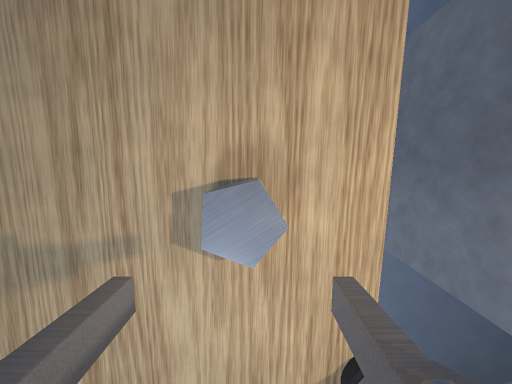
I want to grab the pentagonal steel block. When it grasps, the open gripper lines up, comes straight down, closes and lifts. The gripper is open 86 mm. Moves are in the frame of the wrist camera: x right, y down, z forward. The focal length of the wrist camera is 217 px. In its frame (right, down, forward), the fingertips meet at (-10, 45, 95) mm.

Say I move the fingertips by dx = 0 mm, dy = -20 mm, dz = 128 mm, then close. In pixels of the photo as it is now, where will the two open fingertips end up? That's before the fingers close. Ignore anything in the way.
(204, 216) and (288, 216)

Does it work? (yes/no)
yes
